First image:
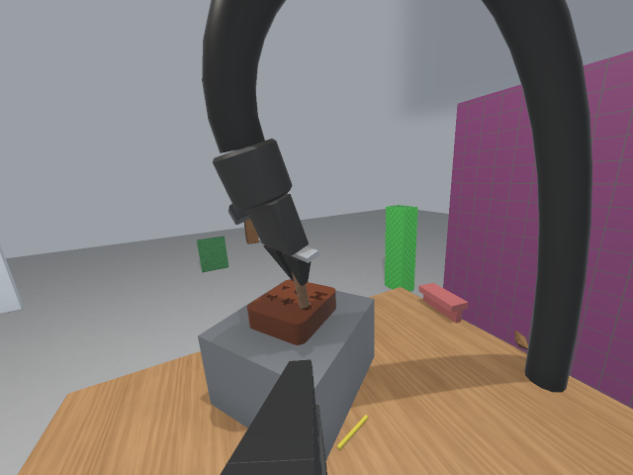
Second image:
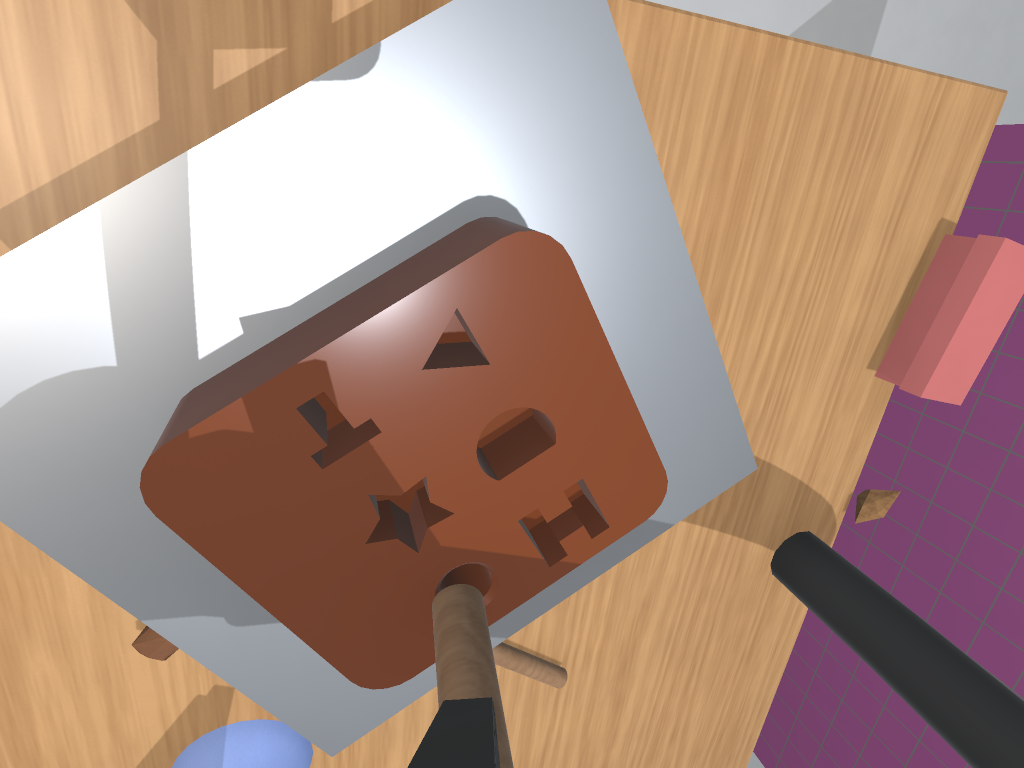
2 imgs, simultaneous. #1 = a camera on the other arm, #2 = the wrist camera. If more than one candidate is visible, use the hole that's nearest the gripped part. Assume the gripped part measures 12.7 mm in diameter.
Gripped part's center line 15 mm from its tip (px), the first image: [302, 294]
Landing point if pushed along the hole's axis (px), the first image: [304, 307]
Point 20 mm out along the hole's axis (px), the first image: [305, 291]
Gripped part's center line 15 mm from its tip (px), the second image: [464, 655]
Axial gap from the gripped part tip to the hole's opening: 3 mm
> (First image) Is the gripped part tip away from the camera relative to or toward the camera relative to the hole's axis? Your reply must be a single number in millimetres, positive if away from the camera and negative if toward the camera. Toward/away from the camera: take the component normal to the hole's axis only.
-2
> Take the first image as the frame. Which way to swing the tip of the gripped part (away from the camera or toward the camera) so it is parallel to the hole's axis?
Toward
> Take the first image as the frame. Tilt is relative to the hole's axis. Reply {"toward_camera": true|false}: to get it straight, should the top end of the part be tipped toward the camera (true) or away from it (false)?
{"toward_camera": false}
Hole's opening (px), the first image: [306, 306]
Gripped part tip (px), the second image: [457, 604]
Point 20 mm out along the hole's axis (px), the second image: [489, 653]
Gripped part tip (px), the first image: [304, 304]
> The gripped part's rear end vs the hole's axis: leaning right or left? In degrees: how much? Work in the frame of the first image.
Left, 7°
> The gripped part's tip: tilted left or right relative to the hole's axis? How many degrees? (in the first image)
Right, 7°
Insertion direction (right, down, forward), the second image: [-0.32, -0.37, 0.87]
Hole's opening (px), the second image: [467, 589]
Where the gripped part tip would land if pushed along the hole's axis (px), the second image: [454, 594]
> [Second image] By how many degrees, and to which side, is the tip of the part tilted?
8° to the right
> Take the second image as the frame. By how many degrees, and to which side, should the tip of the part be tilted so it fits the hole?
8° to the left
